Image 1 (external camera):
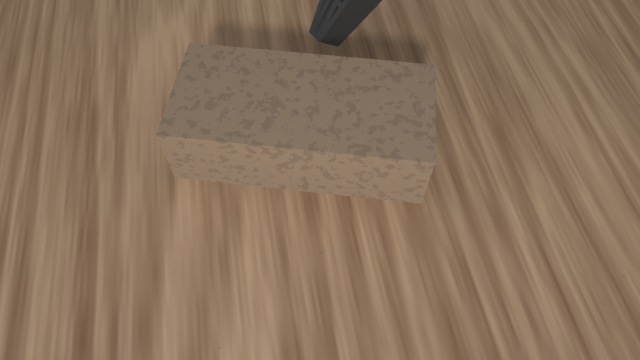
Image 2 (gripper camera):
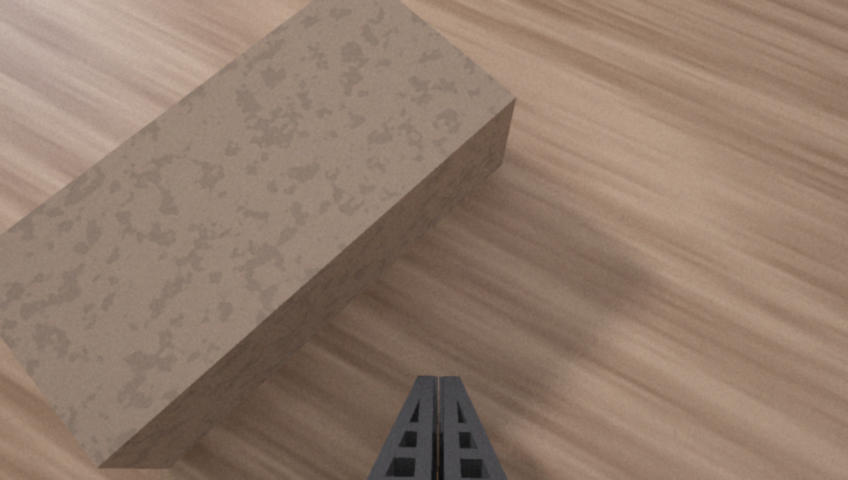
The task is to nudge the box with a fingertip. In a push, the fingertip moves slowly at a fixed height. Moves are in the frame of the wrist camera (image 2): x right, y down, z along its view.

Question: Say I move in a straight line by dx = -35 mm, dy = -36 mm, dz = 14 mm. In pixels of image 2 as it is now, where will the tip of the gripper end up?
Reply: (294, 245)

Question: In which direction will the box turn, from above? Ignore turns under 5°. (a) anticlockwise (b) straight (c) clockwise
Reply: b
